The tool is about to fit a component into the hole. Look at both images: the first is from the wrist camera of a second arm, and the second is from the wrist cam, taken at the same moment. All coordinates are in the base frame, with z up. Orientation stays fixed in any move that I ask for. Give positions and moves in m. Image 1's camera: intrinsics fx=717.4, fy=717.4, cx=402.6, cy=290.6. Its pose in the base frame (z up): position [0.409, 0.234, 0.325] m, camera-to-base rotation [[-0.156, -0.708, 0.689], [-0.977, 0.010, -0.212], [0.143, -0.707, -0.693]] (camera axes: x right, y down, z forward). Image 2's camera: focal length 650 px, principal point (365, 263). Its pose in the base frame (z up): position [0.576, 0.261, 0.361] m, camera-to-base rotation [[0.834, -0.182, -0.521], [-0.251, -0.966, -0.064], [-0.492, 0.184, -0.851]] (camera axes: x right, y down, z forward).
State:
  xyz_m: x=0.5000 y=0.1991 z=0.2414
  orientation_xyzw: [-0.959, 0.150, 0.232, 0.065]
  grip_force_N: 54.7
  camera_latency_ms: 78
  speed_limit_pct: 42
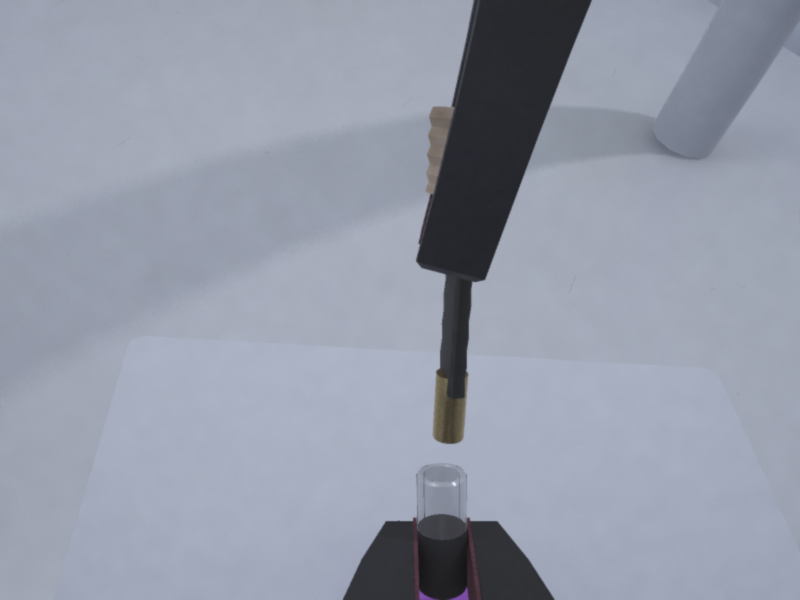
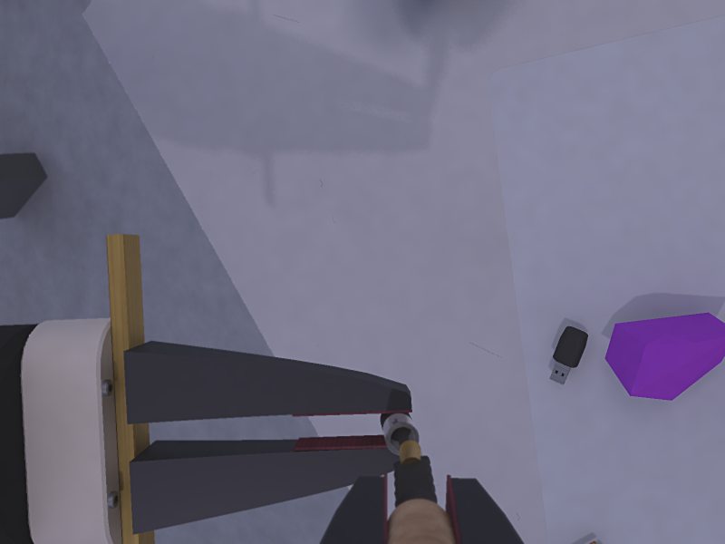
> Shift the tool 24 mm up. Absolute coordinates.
x=0.5000 y=0.1991 z=0.2654
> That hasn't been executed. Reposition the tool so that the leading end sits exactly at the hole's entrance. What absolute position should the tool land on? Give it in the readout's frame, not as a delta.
x=0.4953 y=0.2004 z=0.2363
